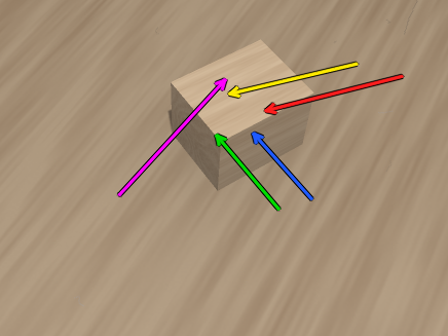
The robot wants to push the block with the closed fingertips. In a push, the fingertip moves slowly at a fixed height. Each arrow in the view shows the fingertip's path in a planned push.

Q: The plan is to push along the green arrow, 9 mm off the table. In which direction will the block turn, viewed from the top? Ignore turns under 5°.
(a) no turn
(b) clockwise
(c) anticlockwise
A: b
